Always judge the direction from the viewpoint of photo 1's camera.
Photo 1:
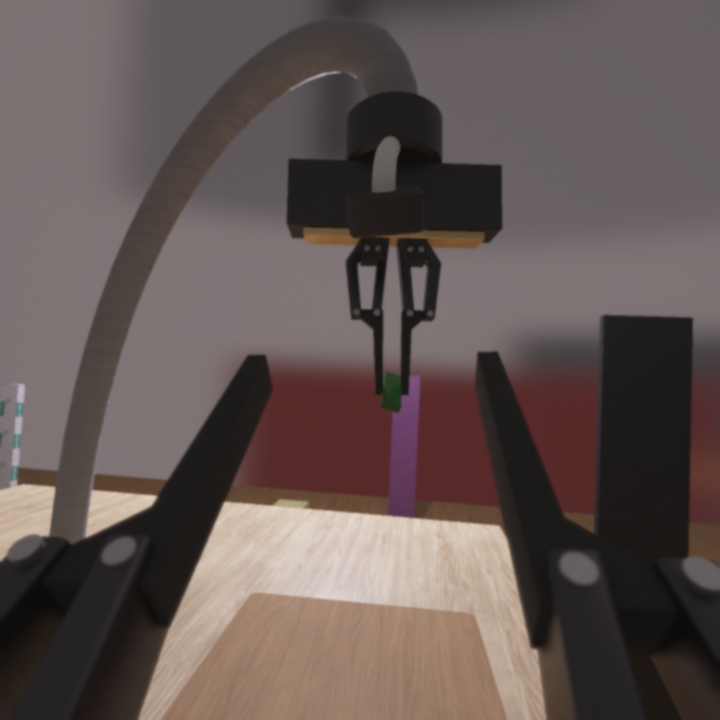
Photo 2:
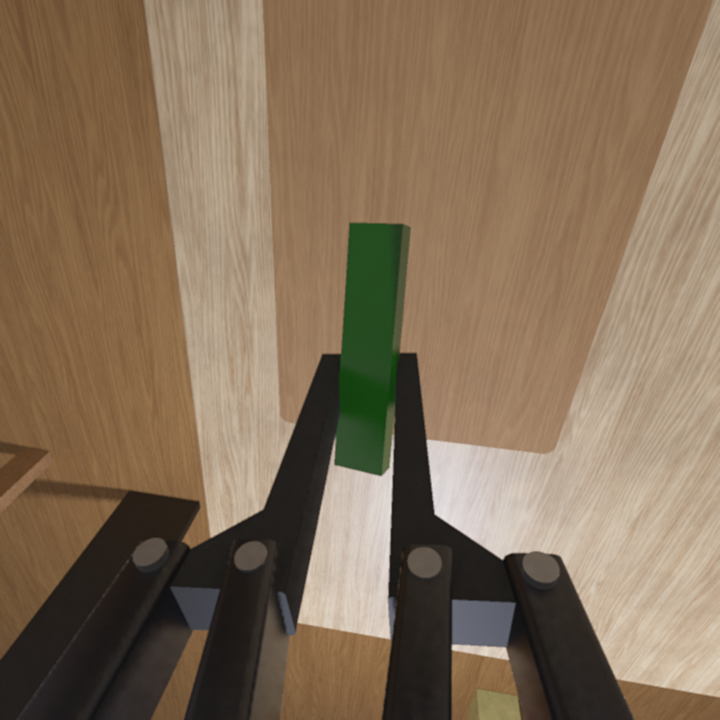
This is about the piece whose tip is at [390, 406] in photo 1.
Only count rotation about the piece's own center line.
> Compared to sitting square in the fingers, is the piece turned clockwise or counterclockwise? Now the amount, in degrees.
Clockwise, 16°
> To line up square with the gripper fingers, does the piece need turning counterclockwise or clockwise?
Counterclockwise
